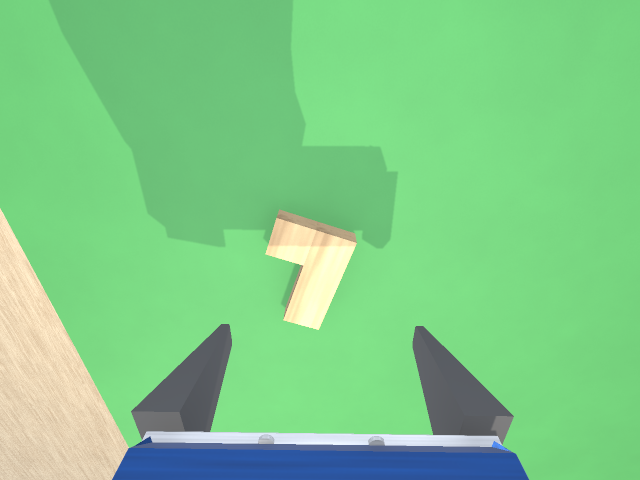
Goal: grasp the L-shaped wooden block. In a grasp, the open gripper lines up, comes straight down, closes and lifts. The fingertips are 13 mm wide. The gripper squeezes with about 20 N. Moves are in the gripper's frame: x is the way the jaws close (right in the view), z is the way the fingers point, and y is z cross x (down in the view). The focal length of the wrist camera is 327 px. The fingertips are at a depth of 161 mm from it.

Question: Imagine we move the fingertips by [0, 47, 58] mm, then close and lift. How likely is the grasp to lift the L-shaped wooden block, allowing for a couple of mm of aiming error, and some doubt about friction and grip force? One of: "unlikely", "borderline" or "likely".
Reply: unlikely

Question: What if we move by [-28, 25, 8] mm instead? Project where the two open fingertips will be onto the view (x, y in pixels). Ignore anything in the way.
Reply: [190, 356] and [353, 358]

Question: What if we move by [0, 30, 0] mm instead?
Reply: [237, 376] and [406, 378]

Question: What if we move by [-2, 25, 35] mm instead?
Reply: [247, 324] and [391, 325]
